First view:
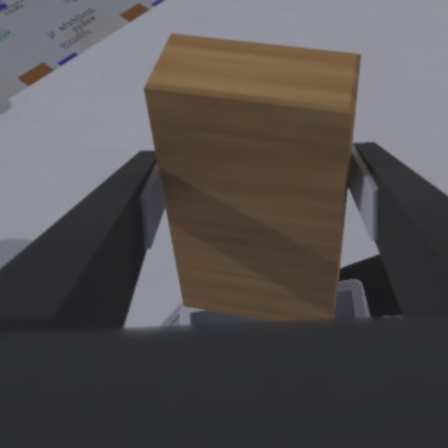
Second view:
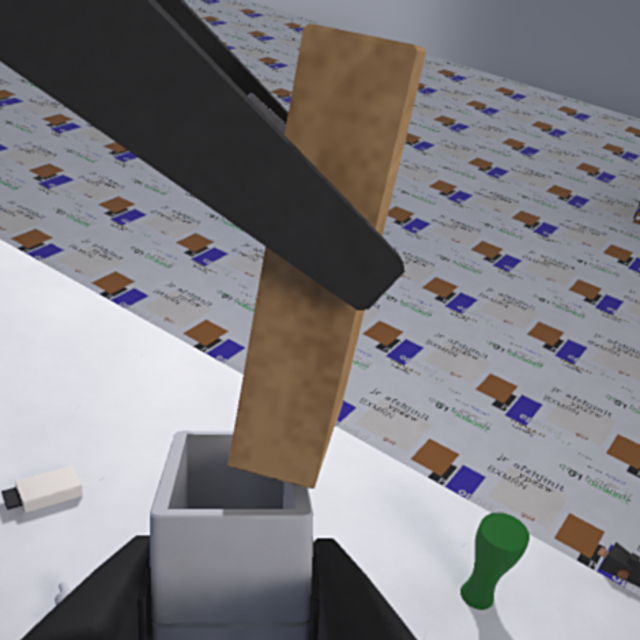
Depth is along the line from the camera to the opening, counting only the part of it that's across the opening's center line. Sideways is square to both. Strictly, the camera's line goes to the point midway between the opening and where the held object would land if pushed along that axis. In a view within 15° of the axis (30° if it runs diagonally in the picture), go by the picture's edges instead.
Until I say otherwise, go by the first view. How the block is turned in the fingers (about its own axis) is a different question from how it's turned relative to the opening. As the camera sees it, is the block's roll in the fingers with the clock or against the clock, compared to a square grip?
with the clock
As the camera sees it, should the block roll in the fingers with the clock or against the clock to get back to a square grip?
against the clock
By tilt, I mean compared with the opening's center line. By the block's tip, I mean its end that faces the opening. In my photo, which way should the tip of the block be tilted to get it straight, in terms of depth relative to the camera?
Away from the camera
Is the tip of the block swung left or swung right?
It's swung left.
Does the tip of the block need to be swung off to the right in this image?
Yes.
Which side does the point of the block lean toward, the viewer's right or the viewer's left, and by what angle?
The viewer's left, 14°
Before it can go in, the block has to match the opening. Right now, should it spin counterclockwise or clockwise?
counterclockwise
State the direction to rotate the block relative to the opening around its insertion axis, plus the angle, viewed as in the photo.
counterclockwise, 13°
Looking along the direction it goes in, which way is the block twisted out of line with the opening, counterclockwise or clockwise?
It's twisted 13° clockwise out of line.
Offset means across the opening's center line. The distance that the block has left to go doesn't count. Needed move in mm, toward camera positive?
9.9 mm
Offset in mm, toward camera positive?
-9.9 mm
